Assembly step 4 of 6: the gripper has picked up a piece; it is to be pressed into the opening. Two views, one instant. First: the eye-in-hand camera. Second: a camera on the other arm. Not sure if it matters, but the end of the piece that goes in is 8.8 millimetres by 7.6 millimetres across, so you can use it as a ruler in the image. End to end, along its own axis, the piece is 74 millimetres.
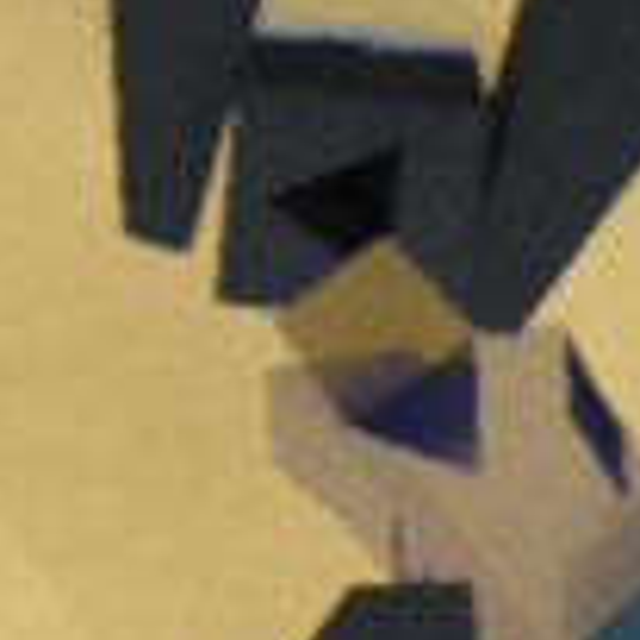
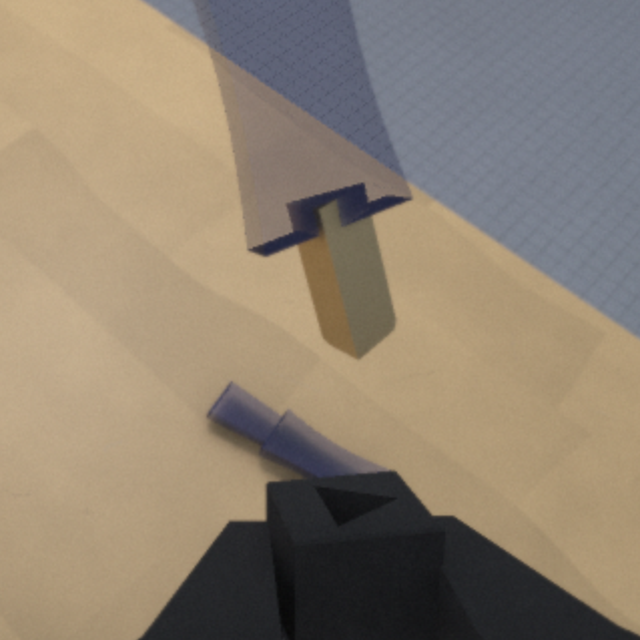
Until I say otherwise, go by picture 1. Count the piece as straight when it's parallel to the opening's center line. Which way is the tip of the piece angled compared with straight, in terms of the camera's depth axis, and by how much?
Toward the camera, 2°

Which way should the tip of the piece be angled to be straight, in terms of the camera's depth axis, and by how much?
Away from the camera, 2°

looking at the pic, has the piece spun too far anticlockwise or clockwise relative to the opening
anticlockwise

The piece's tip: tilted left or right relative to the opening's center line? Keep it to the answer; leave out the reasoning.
left

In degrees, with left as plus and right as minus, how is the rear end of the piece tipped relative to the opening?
-15°
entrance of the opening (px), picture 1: [351, 210]
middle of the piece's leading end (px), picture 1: [347, 304]
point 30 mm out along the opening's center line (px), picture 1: [359, 364]
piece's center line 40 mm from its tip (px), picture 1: [583, 595]
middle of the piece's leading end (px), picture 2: [360, 344]
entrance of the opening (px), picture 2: [349, 502]
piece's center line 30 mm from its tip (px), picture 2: [292, 80]
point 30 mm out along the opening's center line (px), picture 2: [356, 262]
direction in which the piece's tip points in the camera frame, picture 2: [0.30, 0.88, 0.36]
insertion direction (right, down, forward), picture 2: [0.04, 0.94, 0.34]
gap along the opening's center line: 20.5 mm
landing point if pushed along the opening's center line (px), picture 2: [355, 503]
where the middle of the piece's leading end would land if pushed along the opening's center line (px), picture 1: [342, 205]
